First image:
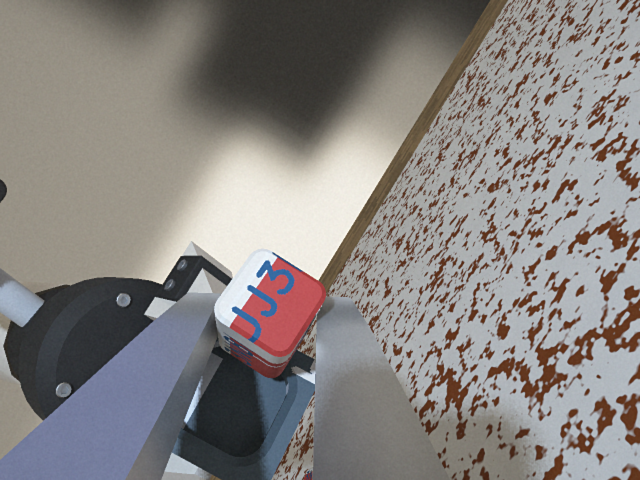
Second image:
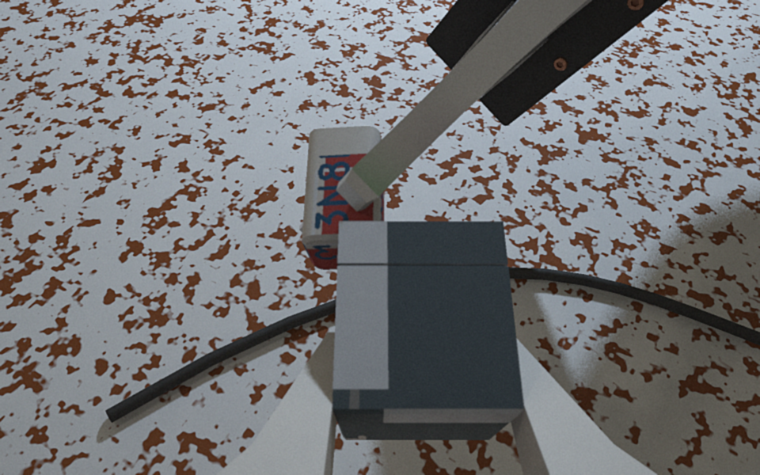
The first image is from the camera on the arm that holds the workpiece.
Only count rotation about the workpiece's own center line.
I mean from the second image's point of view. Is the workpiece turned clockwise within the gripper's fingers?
no
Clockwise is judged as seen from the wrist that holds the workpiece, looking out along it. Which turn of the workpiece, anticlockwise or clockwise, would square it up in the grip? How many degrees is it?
30° anticlockwise
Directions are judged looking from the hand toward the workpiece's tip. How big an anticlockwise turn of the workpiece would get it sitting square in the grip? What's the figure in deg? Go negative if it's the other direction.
30
